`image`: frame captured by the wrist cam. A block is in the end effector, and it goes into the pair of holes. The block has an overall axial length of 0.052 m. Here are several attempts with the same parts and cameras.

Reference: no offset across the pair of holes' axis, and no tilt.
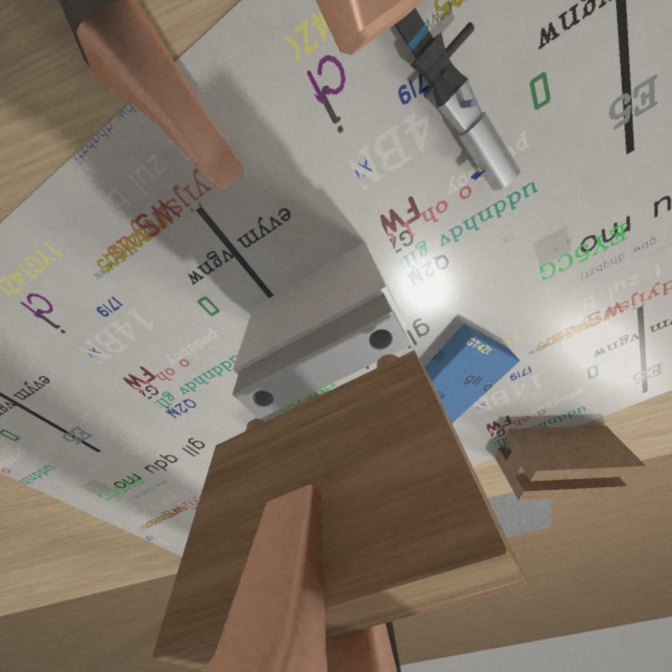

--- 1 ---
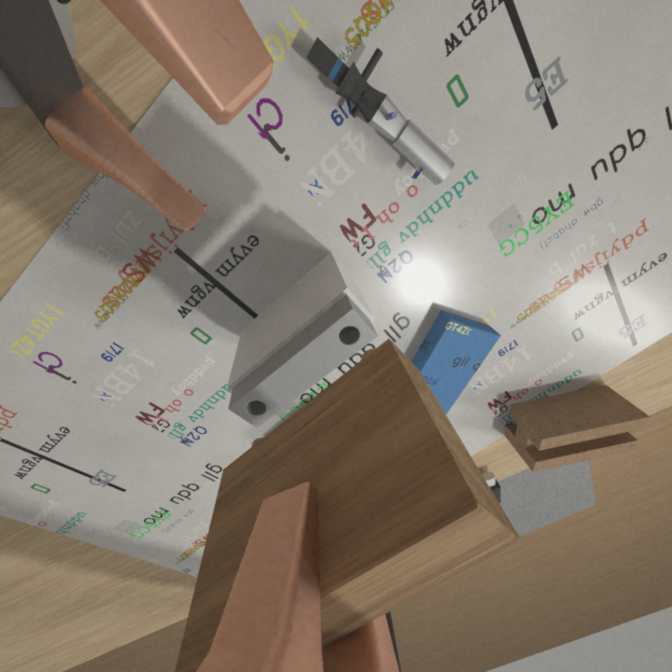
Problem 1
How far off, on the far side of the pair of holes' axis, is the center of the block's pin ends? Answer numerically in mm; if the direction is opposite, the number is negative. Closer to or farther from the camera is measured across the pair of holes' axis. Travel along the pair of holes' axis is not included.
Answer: -3.3
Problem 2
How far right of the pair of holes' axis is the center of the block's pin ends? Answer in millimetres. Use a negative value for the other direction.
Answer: 3.7
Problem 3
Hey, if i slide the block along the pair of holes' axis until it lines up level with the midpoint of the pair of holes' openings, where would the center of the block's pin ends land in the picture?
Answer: (310, 365)
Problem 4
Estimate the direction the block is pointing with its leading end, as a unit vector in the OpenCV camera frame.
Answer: [-0.11, -0.47, 0.88]
